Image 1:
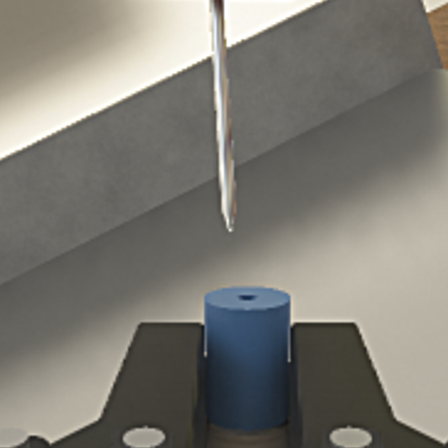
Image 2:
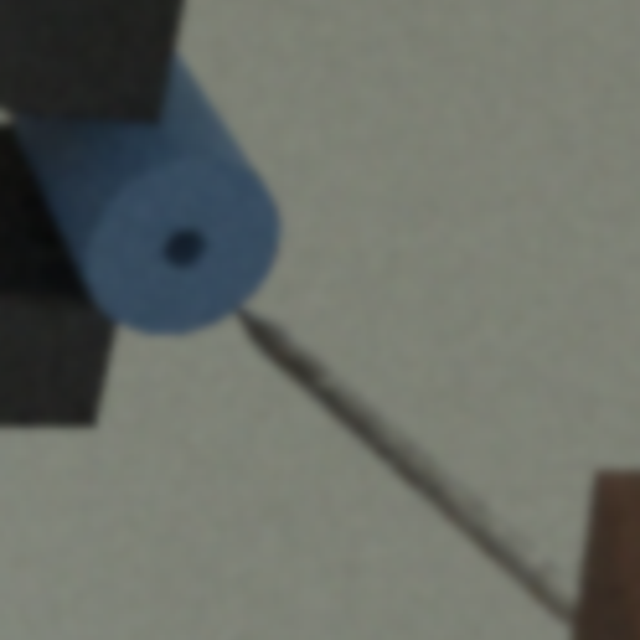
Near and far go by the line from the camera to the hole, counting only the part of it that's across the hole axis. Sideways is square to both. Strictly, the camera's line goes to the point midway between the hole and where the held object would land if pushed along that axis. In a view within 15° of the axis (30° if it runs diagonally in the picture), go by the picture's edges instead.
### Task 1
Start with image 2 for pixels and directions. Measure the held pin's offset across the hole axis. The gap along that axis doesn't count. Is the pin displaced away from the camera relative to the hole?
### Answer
No

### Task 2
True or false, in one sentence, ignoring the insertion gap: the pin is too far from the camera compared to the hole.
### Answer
False, it is not too far from the camera.

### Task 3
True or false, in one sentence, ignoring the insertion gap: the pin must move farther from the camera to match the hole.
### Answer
True, it must move farther from the camera.

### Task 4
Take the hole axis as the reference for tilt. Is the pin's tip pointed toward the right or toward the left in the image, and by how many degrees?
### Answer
Toward the left, 15°
